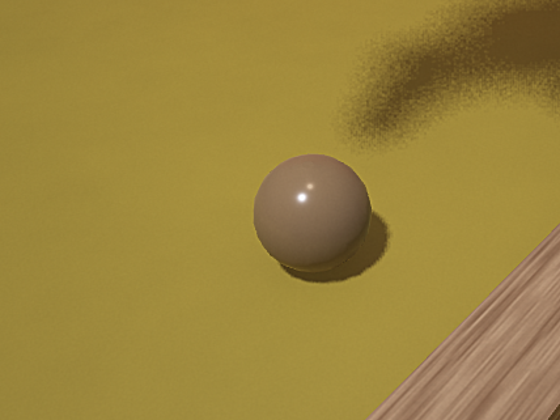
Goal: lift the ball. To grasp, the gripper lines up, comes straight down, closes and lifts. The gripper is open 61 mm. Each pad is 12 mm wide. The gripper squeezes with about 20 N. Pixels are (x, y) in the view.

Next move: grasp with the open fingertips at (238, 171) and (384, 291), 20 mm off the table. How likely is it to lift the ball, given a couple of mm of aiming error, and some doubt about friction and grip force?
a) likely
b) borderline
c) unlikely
b
